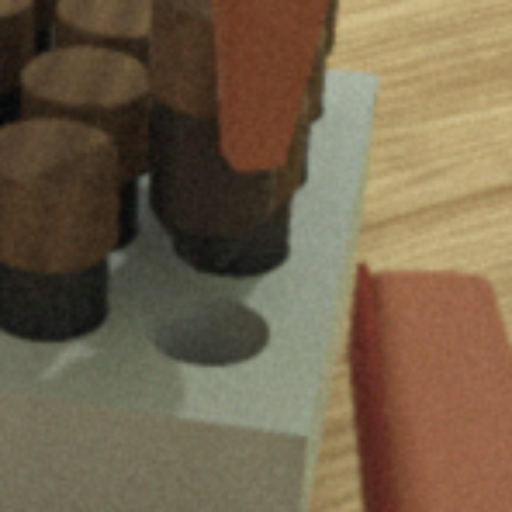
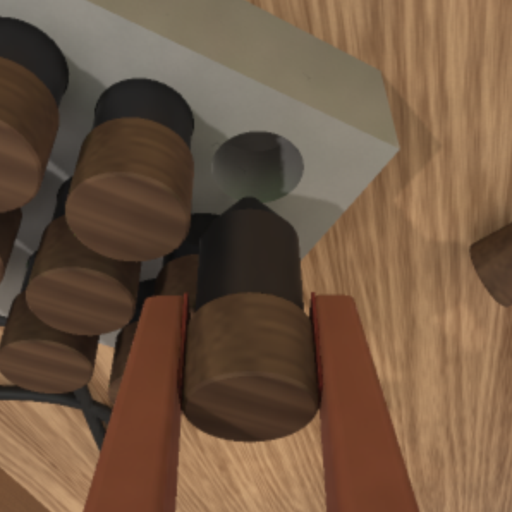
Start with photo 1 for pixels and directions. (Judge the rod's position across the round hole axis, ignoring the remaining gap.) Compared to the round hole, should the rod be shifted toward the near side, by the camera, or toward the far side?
Toward the near side, 1.6 mm.
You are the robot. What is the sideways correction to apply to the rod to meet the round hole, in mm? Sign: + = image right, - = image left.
+1.0 mm
